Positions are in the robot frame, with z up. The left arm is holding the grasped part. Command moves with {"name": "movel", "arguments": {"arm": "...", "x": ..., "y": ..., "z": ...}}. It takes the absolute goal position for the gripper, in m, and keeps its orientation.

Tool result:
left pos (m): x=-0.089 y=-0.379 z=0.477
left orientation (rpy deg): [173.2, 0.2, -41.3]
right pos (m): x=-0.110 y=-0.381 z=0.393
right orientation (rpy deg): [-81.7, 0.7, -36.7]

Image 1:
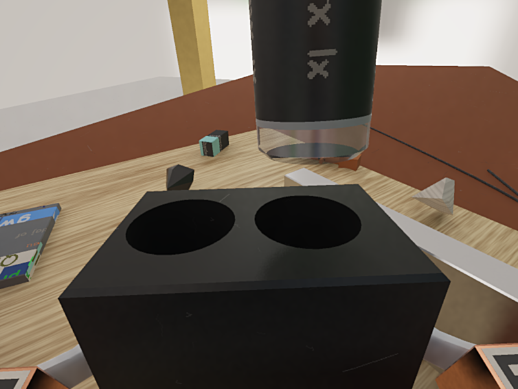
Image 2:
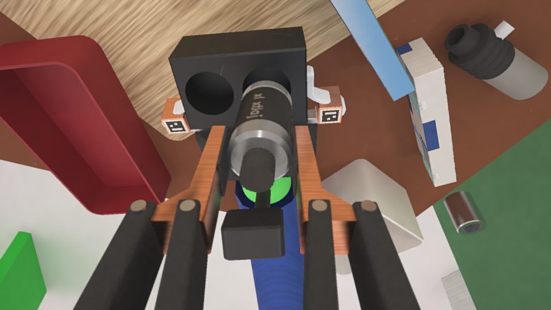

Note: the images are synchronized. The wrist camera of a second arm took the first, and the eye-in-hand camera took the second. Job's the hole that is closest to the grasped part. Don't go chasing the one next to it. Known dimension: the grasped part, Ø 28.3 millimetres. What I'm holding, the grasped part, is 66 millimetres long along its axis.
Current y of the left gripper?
-0.379 m

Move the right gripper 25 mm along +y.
{"name": "movel", "arguments": {"arm": "right", "x": -0.110, "y": -0.356, "z": 0.393}}

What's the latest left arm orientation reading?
[173.2, 0.2, -41.3]
